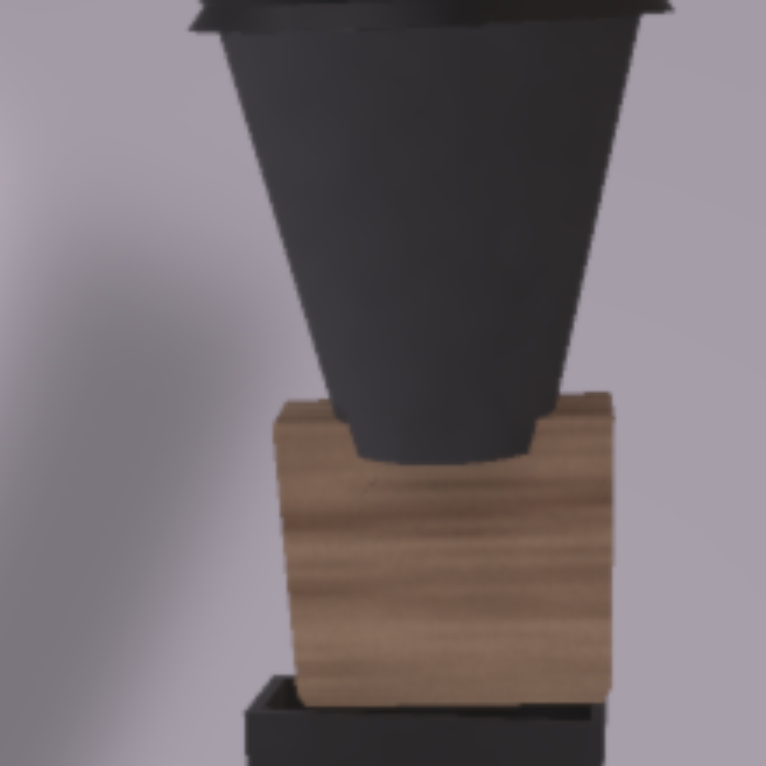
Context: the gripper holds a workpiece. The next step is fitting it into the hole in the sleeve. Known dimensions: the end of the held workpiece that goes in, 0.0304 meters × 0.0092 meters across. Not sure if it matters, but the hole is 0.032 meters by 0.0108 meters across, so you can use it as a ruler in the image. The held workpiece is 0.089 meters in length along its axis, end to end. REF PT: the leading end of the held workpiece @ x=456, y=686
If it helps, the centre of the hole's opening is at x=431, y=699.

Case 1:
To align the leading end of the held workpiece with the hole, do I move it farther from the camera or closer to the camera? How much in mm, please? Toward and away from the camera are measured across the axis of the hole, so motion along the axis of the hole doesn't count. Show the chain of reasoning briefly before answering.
Tip at x=456, y=686, hole at x=431, y=699
Gap along the axis ≈ 1.3 mm
Pushed straight in, it lands at x=456, y=698
Its miss has a component of 0.7 px farther from the camera
Scale that way ≈ 2.84 px/mm
Offset = 0.7 / 2.84 = 0.2 mm
=> 0.2 mm closer
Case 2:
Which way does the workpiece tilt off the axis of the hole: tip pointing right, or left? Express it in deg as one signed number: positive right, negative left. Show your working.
Tip at x=456, y=686
50 mm back along its center line: x=434, y=140
If it were straight, that would be at x=460, y=137
The difference has a component of 26.5 px left
At about 11.62 px/mm, that's 26.5 / 11.62 = 2.3 mm
Its back end leans asin(2.3 / 50) = 3° that way, so its tip points right
=> 3
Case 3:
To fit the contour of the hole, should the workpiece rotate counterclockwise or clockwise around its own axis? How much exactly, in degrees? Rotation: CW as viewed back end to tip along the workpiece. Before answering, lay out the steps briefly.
Across its tip, its midline runs from x=312, y=688 to x=601, y=684
Matched to the hole, that would run from x=313, y=685 to x=601, y=687
So it's rolled about 3° counterclockwise
=> 3° clockwise
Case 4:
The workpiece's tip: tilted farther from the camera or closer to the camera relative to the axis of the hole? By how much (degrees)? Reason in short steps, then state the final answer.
If it were straight, the workpiece would be seen about 74° from end-on
It's seen about 66° from end-on
Its back end leans 74 - 66 = 8° closer to the camera, so its tip points farther from the camera
=> 8° farther
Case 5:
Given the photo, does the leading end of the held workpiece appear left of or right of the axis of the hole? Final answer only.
right
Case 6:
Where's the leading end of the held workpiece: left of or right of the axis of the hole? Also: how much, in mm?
2.5 mm right
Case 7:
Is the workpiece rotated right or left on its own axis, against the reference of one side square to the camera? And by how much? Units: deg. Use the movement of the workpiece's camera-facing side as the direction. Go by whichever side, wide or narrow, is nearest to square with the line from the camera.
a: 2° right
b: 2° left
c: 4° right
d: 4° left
d
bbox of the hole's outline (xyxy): [261, 678, 593, 721]
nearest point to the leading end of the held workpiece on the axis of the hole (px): x=431, y=687
